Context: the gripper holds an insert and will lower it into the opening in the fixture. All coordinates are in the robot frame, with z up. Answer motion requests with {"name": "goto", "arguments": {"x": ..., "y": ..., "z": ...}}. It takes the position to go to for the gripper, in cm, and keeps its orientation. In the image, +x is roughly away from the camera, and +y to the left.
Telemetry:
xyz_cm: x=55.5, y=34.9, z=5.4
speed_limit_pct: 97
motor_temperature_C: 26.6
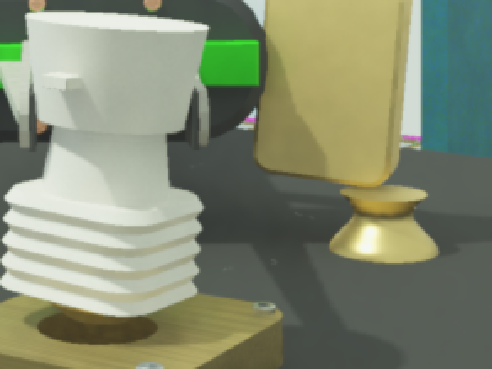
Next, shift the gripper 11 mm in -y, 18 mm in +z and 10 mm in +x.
{"name": "goto", "arguments": {"x": 56.5, "y": 33.8, "z": 7.2}}
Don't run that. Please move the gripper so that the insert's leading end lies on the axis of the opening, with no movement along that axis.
{"name": "goto", "arguments": {"x": 54.9, "y": 34.9, "z": 5.4}}
